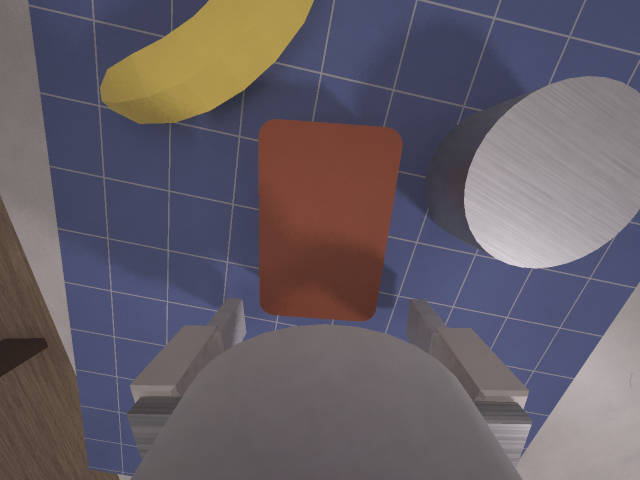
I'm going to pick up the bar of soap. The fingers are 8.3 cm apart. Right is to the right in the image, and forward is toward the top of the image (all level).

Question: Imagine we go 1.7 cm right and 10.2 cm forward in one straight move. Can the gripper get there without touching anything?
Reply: No
